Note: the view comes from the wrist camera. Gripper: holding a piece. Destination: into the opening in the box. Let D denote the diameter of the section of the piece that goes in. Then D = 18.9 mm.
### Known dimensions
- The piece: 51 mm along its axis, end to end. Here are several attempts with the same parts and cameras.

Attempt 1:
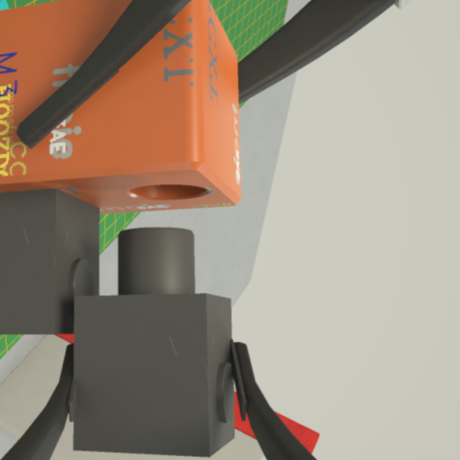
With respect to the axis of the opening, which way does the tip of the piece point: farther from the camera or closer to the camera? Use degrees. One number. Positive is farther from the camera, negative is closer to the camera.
0.0
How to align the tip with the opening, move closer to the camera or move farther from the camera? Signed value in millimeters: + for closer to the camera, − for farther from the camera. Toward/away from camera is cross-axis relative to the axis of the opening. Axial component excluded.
1
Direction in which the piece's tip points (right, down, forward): [-0.01, -0.99, 0.15]

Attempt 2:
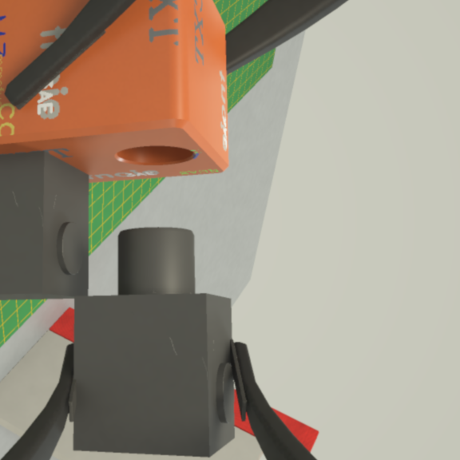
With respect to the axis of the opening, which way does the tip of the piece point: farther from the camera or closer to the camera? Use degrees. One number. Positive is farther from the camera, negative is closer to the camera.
0.0
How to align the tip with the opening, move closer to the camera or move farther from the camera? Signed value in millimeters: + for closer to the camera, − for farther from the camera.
0
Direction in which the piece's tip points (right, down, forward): [-0.01, -0.99, 0.15]
